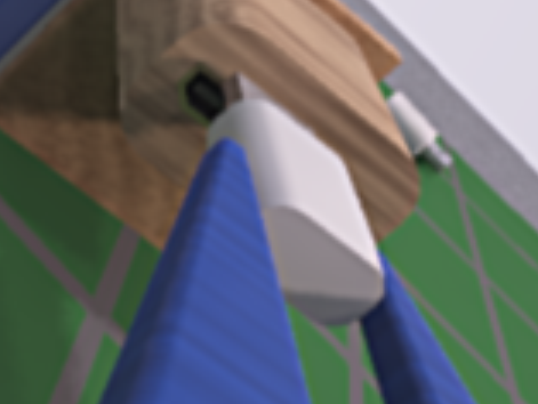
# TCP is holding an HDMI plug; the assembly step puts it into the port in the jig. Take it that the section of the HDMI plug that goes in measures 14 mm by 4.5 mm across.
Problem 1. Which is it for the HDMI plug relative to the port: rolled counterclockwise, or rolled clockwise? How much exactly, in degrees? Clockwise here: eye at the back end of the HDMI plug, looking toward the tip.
Counterclockwise, 1 degree

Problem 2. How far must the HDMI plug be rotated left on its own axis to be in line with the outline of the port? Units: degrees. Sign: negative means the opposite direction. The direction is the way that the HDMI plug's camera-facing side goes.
-1
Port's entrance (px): (226, 113)
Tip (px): (263, 110)
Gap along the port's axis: 1.6 mm
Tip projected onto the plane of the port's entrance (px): (261, 104)
